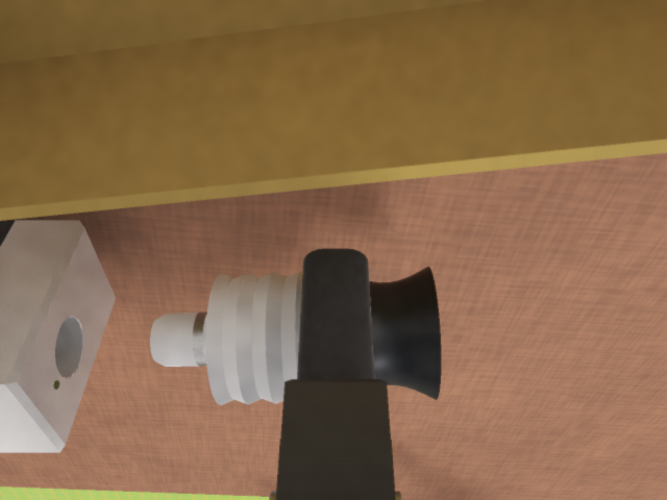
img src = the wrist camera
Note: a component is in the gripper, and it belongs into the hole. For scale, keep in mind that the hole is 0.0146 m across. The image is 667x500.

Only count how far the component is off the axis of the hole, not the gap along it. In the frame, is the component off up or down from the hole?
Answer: up
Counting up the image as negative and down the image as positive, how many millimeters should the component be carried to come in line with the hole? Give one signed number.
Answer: +1.6 mm
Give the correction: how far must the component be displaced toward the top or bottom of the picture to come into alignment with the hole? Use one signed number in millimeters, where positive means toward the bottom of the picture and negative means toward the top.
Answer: +1.6 mm
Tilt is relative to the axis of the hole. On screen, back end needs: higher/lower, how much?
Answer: Lower, 2°
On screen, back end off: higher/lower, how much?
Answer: Higher, 2°
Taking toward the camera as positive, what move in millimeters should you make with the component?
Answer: -1.7 mm
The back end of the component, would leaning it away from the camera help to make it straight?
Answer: Yes
